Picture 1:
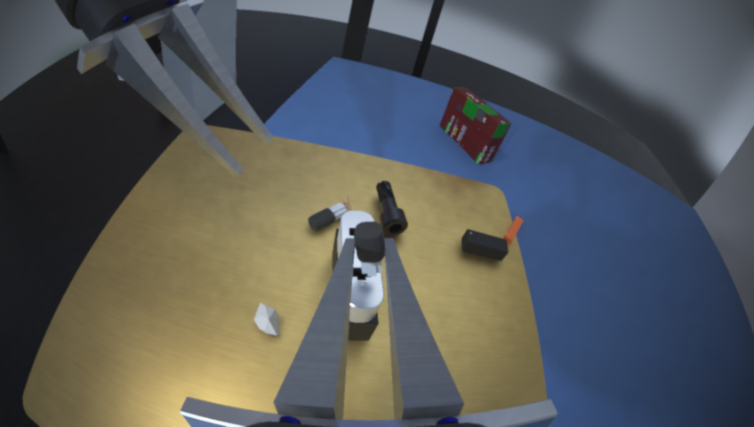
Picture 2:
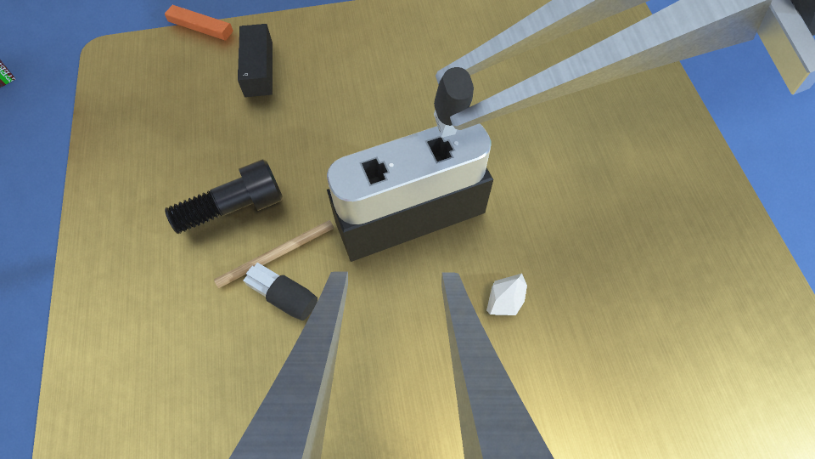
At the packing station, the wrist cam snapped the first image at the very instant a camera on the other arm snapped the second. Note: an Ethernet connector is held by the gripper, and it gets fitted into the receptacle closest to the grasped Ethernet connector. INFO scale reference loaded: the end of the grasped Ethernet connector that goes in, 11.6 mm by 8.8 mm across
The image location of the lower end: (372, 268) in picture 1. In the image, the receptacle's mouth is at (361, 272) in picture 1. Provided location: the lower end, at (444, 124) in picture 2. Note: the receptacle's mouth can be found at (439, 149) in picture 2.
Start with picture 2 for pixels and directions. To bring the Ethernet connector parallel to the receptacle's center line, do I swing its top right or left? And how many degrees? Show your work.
Lower end at (444, 124)
30 mm back along its center line: (455, 91)
If it were straight, that would be at (448, 76)
The difference has a component of 8.2 px right
At about 2.54 px/mm, that's 8.2 / 2.54 = 3.2 mm
Its top leans asin(3.2 / 30) = 6° that way, so its lower end points left
Answer: left, 6°
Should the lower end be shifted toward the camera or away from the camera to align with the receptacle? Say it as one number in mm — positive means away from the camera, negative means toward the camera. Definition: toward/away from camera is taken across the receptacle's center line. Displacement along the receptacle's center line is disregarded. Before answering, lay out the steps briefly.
Picture 2: lower end at (444, 124), receptacle at (439, 149)
Picture 1: lower end at (372, 268), receptacle at (361, 272)
Let g be the gap along the axis, d the offset away from picture 2's camera, and s the offset to the right in picture 2
s ≈ 1.4 mm
In picture 2 it looks 11.0 mm out along the axis: 0.59 g + 0.81 d = 11.0
In picture 1 it looks 5.6 mm across the axis (right is positive): 0.99 d - 0.14 s = 5.6
Solving: g = 10.6 mm, d = 5.9 mm
Answer: -5.9
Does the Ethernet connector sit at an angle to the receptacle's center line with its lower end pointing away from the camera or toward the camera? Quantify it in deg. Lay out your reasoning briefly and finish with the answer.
If it were straight, the Ethernet connector would be seen about 39° from end-on
It's seen about 26° from end-on
Its top leans 39 - 26 = 13° toward the camera, so its lower end points away from the camera
Answer: away, 13°
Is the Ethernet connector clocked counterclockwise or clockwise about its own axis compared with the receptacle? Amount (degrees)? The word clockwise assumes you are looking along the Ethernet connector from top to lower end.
clockwise, 5°
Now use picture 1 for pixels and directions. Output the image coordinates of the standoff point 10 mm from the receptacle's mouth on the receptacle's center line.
(363, 263)
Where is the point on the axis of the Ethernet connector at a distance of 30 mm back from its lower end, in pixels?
(369, 237)
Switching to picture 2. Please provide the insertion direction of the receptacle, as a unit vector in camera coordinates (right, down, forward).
[0.01, 0.46, 0.89]
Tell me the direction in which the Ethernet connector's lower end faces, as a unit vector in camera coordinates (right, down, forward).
[-0.08, 0.24, 0.97]
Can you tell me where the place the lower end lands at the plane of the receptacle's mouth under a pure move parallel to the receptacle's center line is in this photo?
(443, 139)
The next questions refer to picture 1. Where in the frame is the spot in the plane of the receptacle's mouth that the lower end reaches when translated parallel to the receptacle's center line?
(368, 277)
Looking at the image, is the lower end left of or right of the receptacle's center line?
right
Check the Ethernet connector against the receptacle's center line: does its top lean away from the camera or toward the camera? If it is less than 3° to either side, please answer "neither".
toward
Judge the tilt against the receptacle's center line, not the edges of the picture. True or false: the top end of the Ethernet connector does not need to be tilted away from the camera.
False
